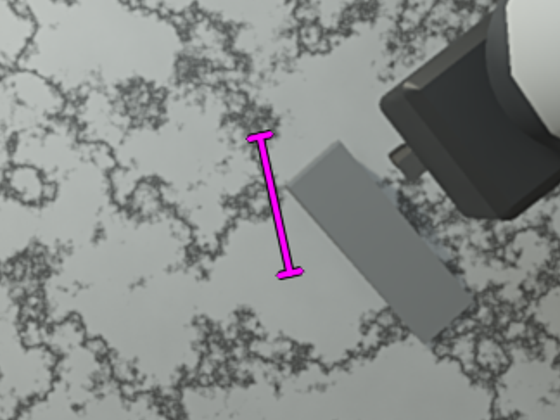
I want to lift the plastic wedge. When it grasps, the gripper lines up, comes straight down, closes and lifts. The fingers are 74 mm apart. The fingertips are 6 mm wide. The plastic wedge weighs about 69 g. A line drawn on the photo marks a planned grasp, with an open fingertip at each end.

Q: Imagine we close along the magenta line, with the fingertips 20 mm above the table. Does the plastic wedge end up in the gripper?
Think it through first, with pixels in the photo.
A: Open fingertips: (259, 136) and (290, 273)
Way in: clear.
Between the pads: nothing. They close 5 mm to the side of it.
Answer: No.
